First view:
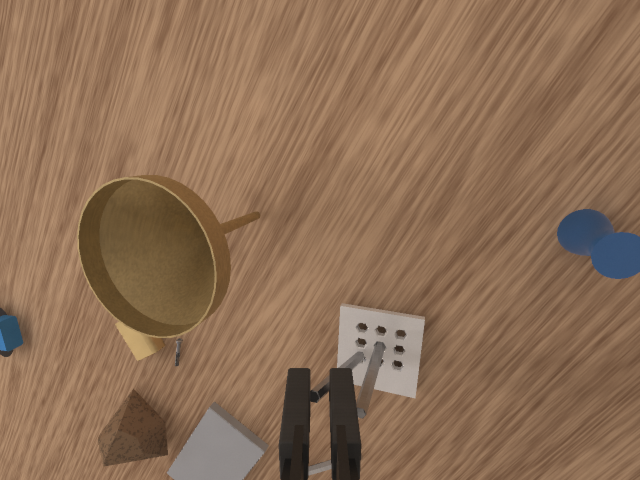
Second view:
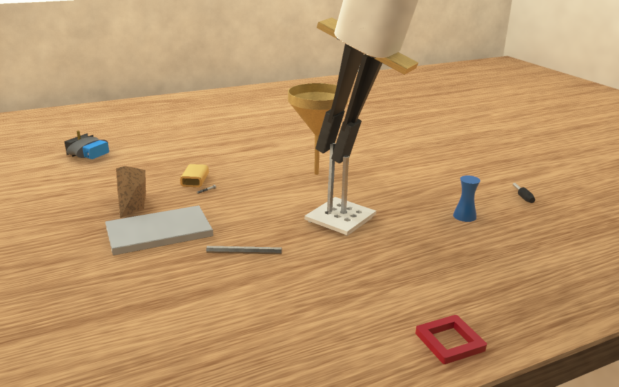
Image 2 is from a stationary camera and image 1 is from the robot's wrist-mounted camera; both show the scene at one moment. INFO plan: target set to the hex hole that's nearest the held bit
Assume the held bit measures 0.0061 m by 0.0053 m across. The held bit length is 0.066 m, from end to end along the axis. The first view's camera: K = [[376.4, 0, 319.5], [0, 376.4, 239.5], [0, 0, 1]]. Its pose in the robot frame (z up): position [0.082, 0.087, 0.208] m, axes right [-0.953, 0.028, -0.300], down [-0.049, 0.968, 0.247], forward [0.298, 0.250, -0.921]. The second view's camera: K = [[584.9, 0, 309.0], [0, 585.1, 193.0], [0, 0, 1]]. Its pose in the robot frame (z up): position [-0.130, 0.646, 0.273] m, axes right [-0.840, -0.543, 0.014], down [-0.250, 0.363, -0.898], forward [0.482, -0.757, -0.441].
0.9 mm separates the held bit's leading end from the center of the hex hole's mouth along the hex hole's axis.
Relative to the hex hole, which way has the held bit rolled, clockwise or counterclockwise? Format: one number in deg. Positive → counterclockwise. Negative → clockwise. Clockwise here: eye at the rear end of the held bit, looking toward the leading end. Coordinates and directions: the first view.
3.5
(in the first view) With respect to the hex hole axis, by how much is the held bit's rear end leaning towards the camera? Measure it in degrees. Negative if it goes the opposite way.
11.5
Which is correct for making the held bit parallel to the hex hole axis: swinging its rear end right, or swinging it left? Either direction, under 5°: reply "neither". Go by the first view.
right
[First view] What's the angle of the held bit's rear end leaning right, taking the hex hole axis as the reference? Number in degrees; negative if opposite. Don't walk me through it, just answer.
-11.0
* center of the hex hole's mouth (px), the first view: [360, 358]
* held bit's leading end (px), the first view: [360, 355]
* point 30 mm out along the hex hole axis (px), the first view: [348, 388]
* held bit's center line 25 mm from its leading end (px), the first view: [345, 368]
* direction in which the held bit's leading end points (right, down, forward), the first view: [0.41, 0.00, 0.91]
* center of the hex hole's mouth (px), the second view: [328, 212]
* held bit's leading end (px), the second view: [329, 211]
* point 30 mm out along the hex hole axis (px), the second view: [328, 184]
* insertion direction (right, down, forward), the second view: [-0.01, 0.90, 0.44]
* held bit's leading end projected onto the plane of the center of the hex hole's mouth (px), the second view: [329, 211]
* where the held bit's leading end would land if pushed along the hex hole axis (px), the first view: [360, 355]
